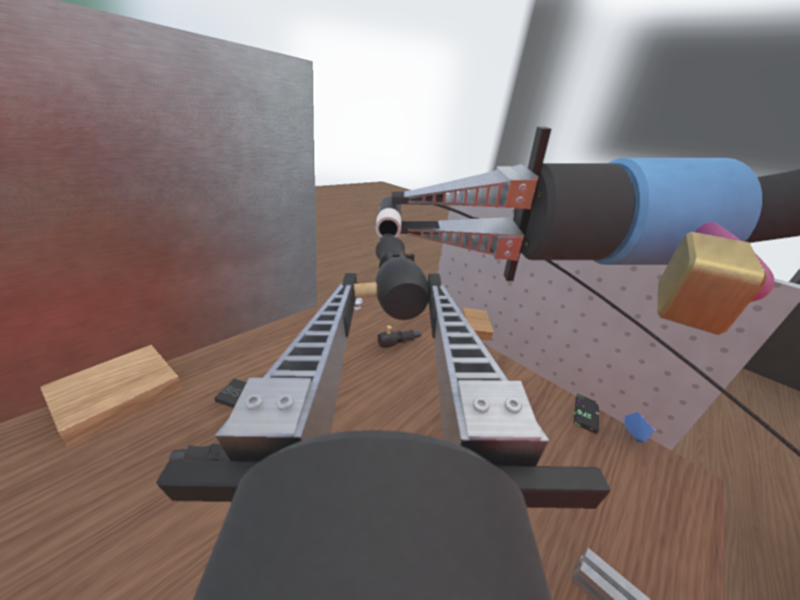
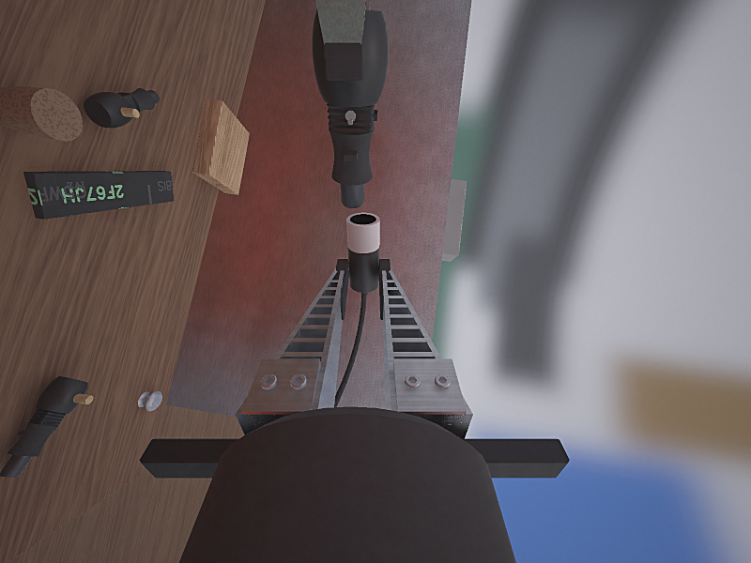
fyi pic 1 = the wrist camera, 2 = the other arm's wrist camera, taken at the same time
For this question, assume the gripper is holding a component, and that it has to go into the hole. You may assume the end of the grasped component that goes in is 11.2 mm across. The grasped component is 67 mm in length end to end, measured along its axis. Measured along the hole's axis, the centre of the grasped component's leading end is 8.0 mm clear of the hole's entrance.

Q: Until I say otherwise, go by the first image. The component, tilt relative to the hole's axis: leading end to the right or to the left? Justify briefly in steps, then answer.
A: Leading end at (387,241)
50 mm back along its center line: (400,282)
If it were straight, that would be at (383,285)
The difference has a component of 16.3 px to the right
At about 2.02 px/mm, that's 16.3 / 2.02 = 8.1 mm
Its rear end leans asin(8.1 / 50) = 9° that way, so its leading end points to the left
Final answer: Left

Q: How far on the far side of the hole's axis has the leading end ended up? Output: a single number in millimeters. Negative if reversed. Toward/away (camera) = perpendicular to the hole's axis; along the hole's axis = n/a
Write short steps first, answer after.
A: The first image: leading end at (387,241), hole at (388,228)
The second image: leading end at (352,203), hole at (363,219)
Let g be the gap along the axis, d the offset away from the first image's camera, and s the offset to the right in the first image
s ≈ 0.3 mm
In the first image it looks 7.6 mm out along the axis: 0.4 g + 0.91 d = 7.6
In the second image it looks 7.5 mm out along the axis: 0.92 g + 0.06 d - 0.4 s = 7.5
Solving: g = 8.0 mm, d = 4.8 mm
Final answer: +4.8

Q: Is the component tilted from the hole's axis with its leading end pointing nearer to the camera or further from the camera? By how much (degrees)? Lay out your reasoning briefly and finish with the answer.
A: Leading end at (387,241)
50 mm back along its center line: (400,282)
If it were straight, that would be at (383,285)
The difference has a component of 4.4 px nearer to the camera
At about 1.69 px/mm, that's 4.4 / 1.69 = 2.6 mm
Its rear end leans asin(2.6 / 50) = 3° that way, so its leading end points further from the camera
Final answer: 3° further
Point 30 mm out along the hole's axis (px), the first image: (386,250)
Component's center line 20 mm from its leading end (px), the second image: (351,160)
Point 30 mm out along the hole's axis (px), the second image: (361,153)
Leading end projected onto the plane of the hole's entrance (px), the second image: (353,219)
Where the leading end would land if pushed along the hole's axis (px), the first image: (388,235)

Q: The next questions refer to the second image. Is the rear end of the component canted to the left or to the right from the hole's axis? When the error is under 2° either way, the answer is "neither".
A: neither
